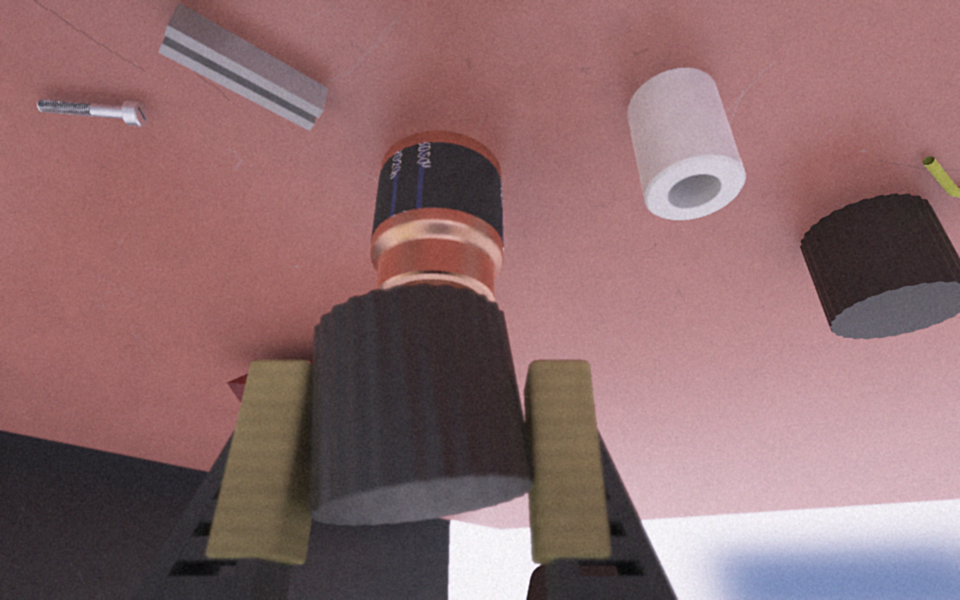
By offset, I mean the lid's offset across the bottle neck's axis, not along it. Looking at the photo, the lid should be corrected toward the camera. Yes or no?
No
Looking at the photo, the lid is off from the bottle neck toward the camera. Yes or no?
Yes
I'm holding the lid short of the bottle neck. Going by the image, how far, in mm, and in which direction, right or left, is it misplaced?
4 mm, left
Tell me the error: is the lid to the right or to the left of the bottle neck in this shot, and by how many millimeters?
To the left, 4 millimeters
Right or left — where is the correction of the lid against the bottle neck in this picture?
Right
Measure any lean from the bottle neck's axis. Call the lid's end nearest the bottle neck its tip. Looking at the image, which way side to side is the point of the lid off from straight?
Left
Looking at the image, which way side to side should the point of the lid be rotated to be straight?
Right
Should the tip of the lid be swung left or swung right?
It should be swung right.
